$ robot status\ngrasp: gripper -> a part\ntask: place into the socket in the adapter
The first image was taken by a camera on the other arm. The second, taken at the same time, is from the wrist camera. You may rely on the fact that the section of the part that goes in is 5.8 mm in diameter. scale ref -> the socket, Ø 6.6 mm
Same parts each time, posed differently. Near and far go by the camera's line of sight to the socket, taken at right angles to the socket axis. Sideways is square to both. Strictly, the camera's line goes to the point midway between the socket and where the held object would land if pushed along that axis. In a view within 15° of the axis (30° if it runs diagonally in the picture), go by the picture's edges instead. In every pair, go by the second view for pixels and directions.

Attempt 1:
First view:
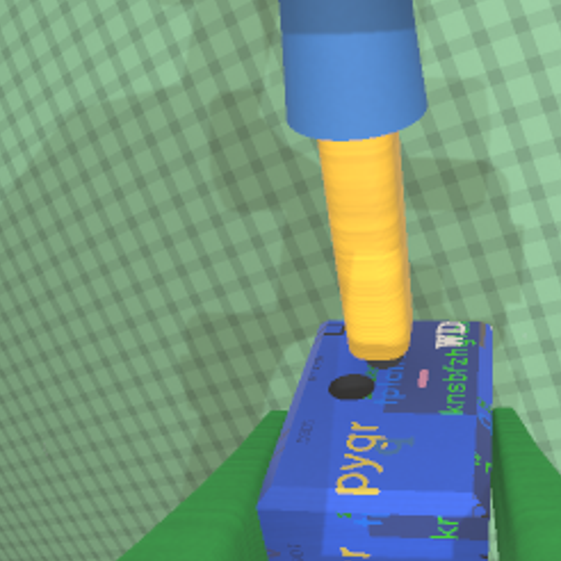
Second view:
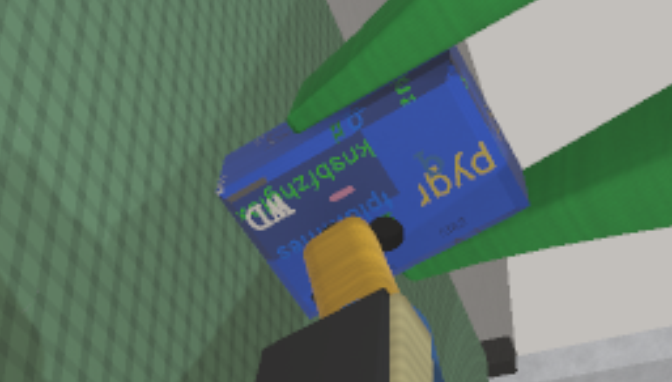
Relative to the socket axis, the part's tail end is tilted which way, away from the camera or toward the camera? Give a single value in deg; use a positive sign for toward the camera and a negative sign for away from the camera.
6
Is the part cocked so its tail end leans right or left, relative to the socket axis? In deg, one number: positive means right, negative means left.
10

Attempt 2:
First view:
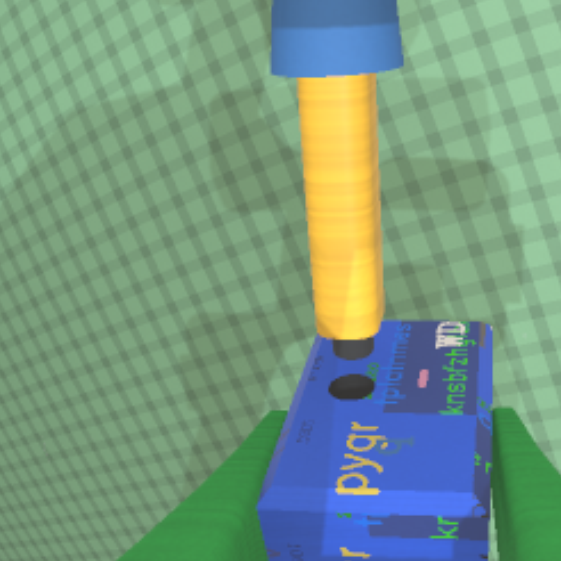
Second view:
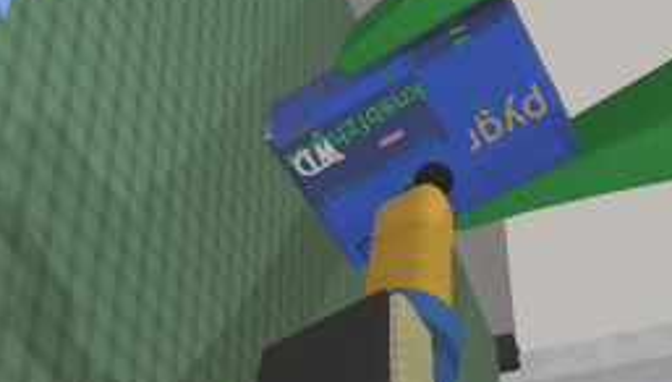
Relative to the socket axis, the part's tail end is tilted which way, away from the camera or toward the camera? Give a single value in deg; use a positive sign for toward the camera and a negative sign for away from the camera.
-1
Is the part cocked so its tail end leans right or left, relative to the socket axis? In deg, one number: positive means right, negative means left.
-3

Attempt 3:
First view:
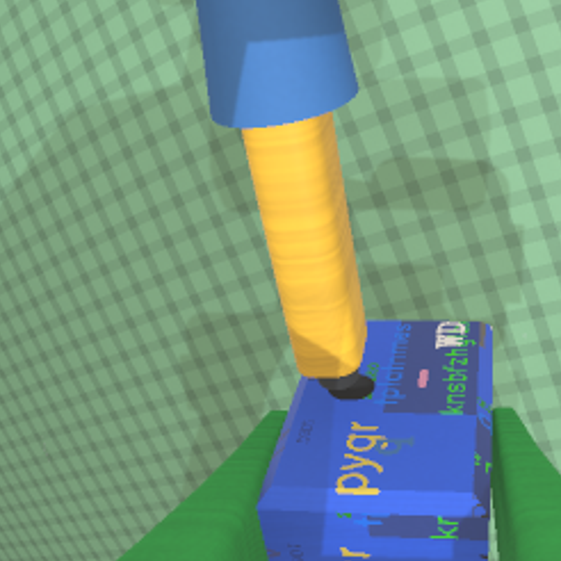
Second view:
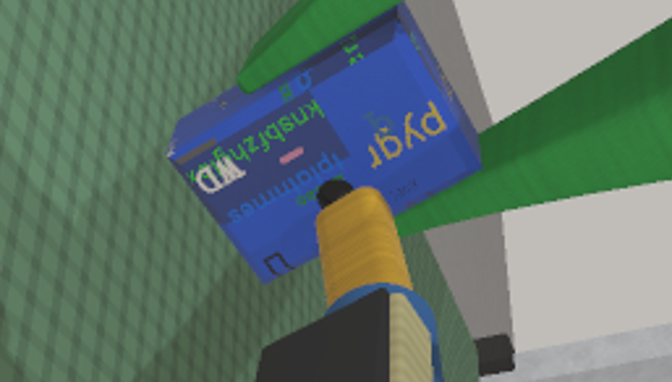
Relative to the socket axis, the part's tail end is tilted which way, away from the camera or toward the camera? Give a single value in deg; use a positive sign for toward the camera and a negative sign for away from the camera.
2
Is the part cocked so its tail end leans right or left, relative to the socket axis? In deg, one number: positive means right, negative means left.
7

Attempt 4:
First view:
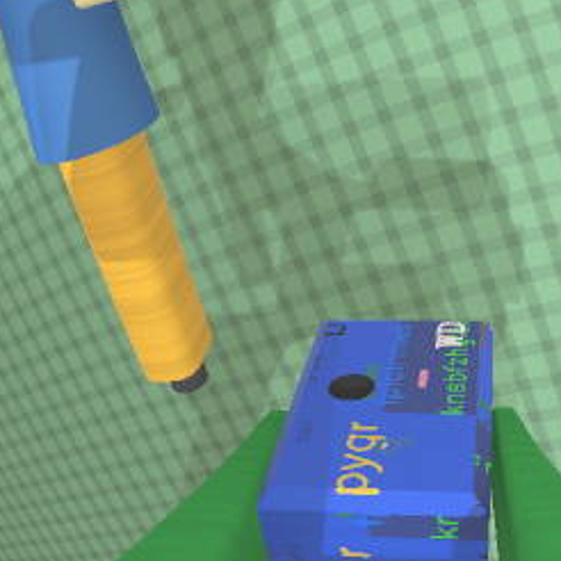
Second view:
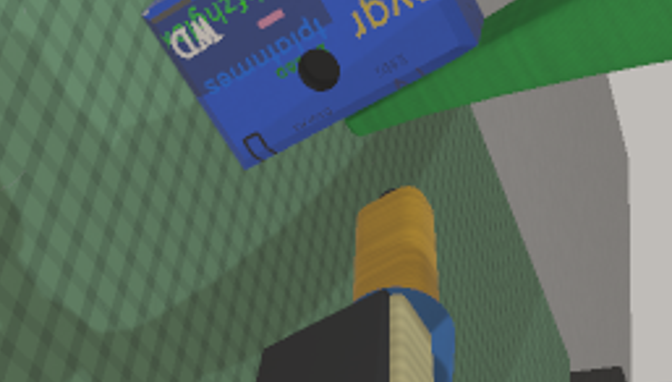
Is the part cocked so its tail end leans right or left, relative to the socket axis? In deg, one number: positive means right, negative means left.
8
